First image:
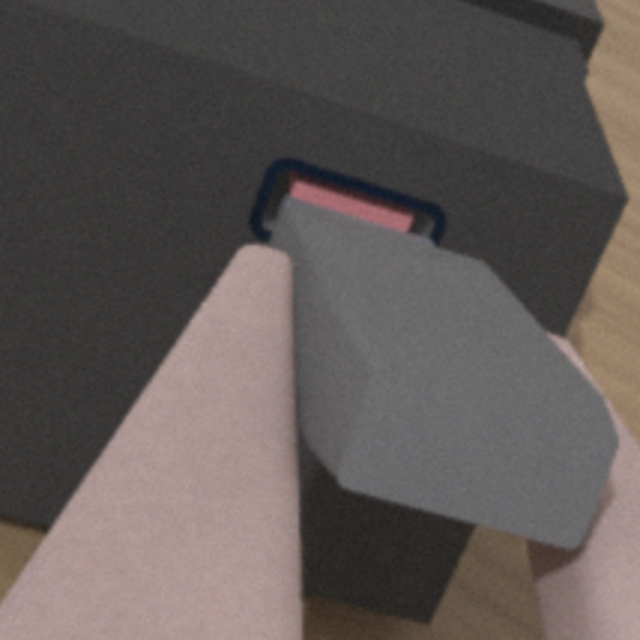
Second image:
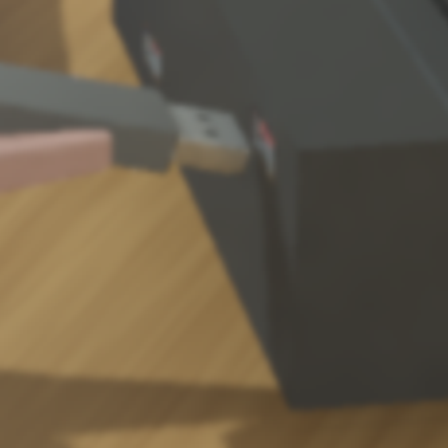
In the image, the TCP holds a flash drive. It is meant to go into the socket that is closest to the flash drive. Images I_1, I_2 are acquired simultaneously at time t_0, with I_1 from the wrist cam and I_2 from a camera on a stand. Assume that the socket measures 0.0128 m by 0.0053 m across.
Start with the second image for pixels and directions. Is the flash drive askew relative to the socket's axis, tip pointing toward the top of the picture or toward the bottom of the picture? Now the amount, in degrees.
down, 12.6°
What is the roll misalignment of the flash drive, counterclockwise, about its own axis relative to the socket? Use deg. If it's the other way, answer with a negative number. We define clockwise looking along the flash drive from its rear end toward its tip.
0.0
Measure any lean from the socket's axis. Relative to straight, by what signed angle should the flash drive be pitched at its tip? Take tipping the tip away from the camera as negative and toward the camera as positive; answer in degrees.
+7.6°
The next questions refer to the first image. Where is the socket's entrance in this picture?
(348, 221)
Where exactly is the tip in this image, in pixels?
(350, 245)
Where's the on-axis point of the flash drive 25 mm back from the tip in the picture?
(401, 329)
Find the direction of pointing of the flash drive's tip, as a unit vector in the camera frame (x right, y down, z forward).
[-0.16, -0.31, 0.94]
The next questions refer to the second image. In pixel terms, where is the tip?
(237, 144)
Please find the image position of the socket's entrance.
(263, 142)
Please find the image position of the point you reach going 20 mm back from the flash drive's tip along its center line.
(114, 124)
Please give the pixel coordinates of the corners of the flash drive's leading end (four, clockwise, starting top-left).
(232, 114), (251, 149), (243, 175), (224, 139)
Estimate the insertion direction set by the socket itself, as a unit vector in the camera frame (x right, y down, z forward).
[1.00, -0.06, 0.08]
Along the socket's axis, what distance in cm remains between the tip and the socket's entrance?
0.41 cm
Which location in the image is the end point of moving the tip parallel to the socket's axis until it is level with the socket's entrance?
(263, 142)
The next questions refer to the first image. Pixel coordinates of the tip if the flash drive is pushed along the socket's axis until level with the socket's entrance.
(348, 222)
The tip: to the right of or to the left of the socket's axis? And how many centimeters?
0.00 cm
